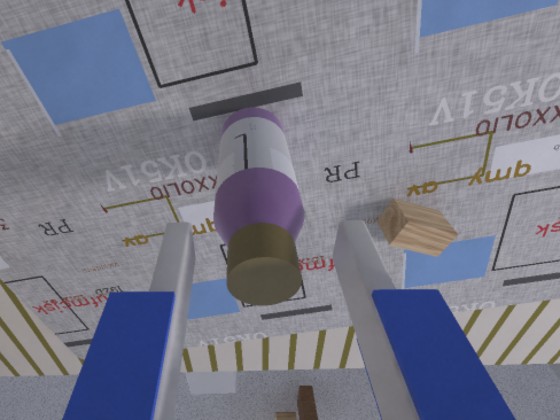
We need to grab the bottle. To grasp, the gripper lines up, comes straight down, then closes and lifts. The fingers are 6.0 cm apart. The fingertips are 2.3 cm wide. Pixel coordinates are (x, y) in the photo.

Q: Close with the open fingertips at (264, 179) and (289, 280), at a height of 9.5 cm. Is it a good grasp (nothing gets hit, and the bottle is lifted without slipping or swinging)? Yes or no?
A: Yes
